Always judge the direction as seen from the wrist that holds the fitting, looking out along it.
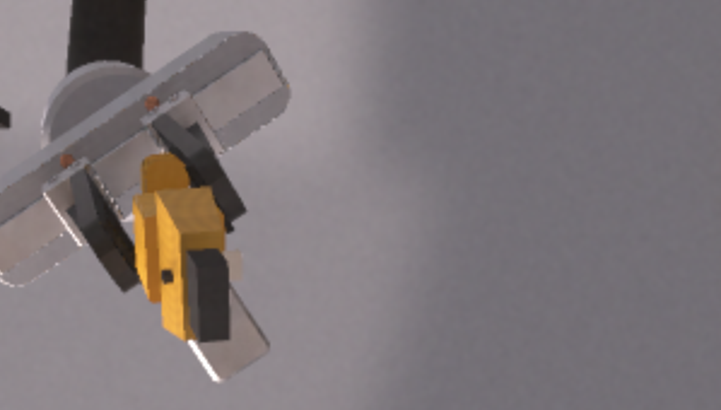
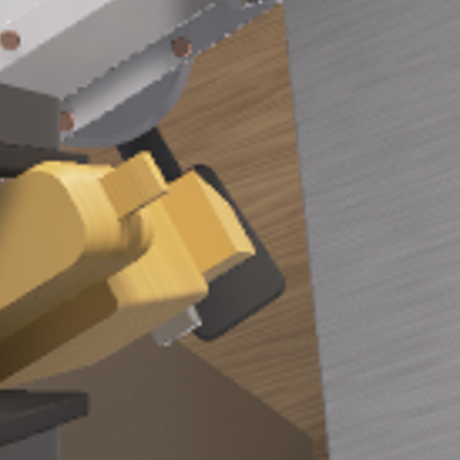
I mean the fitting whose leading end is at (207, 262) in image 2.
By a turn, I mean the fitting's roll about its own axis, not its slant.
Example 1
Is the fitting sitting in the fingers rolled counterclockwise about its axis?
Yes
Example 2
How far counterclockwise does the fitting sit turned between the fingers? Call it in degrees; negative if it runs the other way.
30
